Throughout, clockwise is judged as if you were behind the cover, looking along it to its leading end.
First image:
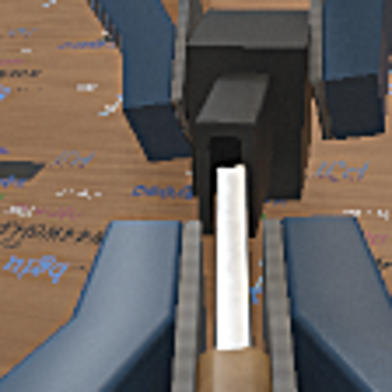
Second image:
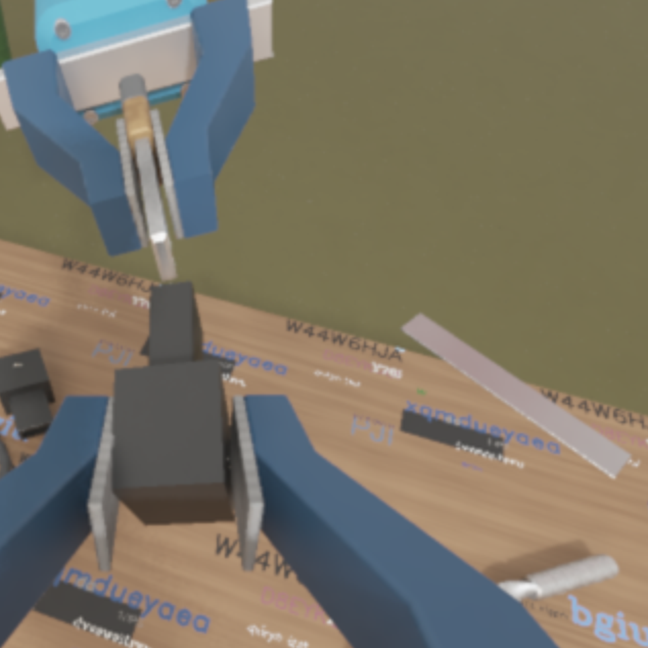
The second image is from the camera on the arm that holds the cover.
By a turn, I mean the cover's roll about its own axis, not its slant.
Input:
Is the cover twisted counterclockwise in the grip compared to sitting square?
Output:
yes

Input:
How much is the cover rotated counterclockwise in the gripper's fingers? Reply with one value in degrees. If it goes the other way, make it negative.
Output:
10
